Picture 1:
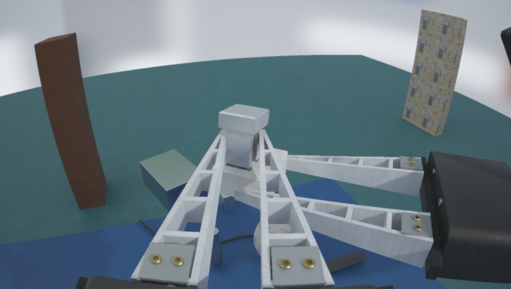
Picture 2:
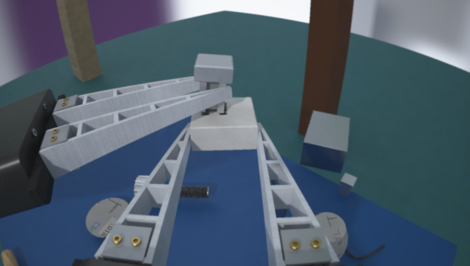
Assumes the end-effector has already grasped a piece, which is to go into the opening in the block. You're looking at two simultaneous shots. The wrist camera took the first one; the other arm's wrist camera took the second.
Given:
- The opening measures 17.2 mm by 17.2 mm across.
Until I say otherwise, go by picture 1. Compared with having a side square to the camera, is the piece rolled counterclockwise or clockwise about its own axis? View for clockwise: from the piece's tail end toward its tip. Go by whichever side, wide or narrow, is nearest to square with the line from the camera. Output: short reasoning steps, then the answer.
Across its tip, its midline runs from (231, 158) to (253, 163)
Square to the camera, that would run from (229, 160) to (254, 161)
So it's rolled about 23° clockwise
=> clockwise
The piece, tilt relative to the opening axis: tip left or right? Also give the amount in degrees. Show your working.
Tip at (241, 160)
30 mm back along its center line: (244, 116)
If it were straight, that would be at (242, 118)
The difference has a component of 1.9 px right
At about 1.64 px/mm, that's 1.9 / 1.64 = 1.2 mm
Its tail end leans asin(1.2 / 30) = 2° that way, so its tip points left
=> 2° left
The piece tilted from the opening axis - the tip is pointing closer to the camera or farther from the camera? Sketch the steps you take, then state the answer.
If it were straight, the piece would be seen about 60° from end-on
It's seen about 64° from end-on
Its tail end leans 64 - 60 = 4° farther from the camera, so its tip points closer to the camera
=> closer
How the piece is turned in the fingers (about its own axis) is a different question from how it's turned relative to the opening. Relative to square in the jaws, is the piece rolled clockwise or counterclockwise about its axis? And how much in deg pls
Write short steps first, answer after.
Across its tip, its midline runs from (231, 158) to (253, 163)
Square in the fingers, that would run from (229, 160) to (254, 161)
So it's rolled about 22° clockwise
=> 22° clockwise
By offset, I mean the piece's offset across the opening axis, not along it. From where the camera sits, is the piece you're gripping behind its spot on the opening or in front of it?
In front
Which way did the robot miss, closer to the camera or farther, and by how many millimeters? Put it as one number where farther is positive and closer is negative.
-1.8 mm
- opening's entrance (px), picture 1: (242, 161)
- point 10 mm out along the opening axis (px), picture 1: (242, 148)
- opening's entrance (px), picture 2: (214, 108)
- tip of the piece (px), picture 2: (211, 106)
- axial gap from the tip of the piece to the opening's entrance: 1.6 mm
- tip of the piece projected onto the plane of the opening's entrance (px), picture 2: (211, 108)
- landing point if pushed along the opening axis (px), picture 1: (241, 163)
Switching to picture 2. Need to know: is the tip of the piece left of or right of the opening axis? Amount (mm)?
1.8 mm left
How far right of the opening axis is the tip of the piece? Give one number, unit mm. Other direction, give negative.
-1.8
